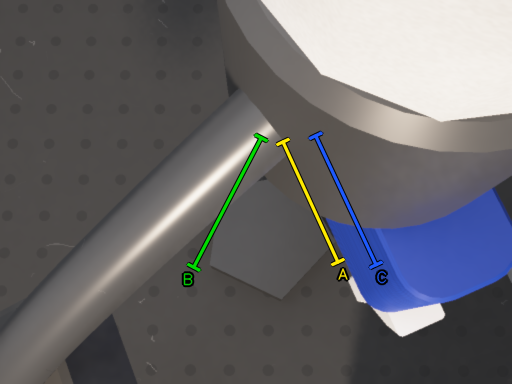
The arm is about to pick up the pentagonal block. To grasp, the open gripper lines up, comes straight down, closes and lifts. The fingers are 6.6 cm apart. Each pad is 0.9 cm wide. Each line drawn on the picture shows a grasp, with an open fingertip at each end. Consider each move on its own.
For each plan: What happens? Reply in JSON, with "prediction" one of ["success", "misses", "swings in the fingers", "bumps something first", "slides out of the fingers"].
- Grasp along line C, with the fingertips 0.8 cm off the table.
{"prediction": "misses"}
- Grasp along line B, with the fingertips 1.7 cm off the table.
{"prediction": "misses"}
